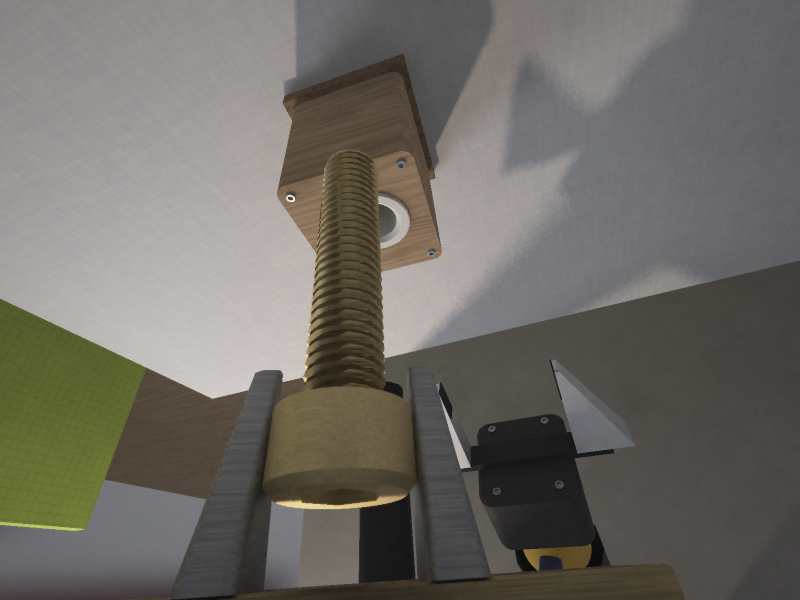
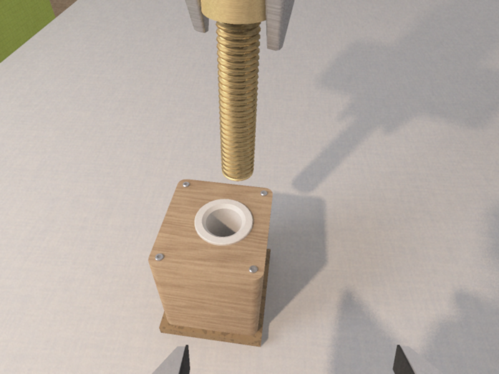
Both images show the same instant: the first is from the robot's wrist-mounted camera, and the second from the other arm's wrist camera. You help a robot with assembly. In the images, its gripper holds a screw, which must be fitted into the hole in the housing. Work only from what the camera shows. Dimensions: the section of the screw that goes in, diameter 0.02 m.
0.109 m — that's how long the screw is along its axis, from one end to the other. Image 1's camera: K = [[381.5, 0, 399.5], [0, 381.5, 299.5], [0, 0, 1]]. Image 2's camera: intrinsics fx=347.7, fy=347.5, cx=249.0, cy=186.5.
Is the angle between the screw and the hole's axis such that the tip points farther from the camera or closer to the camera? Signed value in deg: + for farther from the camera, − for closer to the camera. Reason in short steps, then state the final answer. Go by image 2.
If it were straight, the screw would be seen about 47° from end-on
It's seen about 47° from end-on
Its back end leans 47 - 47 = 0°
Answer: 0
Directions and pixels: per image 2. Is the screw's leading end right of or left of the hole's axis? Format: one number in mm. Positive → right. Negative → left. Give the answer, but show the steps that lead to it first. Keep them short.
Tip at (237, 170), hole at (223, 219)
Gap along the axis ≈ 7.3 mm
Pushed straight in, it lands at (237, 179)
Its miss has a component of 14.3 px right
Scale that way ≈ 1.69 px/mm
Offset = 14.3 / 1.69 = 8.5 mm
Answer: 8.5
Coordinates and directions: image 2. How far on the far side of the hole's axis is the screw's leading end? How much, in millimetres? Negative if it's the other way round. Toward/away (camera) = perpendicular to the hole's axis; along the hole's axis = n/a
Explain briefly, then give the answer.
Image 2: tip at (237, 170), hole at (223, 219)
Image 1: tip at (351, 172), hole at (374, 224)
Let g be the gap along the axis, d the offset away from image 2's camera, and s the offset to the right in image 2
s ≈ 8.5 mm
In image 2 it looks 29.4 mm out along the axis: 0.63 g + 0.77 d - 0.03 s = 29.4
In image 1 it looks -19.2 mm out along the axis: 0.67 g - 0.65 d - 0.36 s = -19.2
Solving: g = 7.4 mm, d = 32.5 mm
Answer: 32.5
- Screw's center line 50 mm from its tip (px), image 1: (348, 274)
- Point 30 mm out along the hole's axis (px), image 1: (375, 274)
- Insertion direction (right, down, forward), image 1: [-0.06, -0.80, 0.60]
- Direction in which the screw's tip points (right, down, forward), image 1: [-0.06, -0.80, 0.60]
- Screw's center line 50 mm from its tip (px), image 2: (238, 98)
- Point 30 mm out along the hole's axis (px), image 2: (222, 181)
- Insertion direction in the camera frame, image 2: [-0.03, 0.70, 0.71]
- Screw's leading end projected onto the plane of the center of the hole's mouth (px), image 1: (351, 160)
